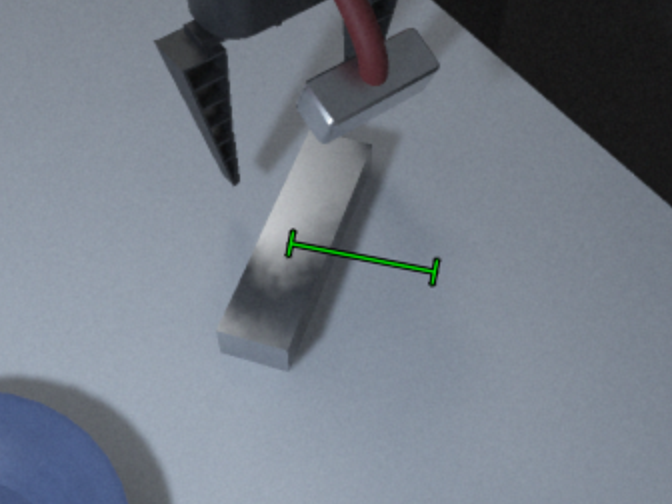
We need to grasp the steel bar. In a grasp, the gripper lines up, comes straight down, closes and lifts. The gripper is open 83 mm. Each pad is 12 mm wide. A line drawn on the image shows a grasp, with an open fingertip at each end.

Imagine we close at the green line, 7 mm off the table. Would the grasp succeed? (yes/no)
no
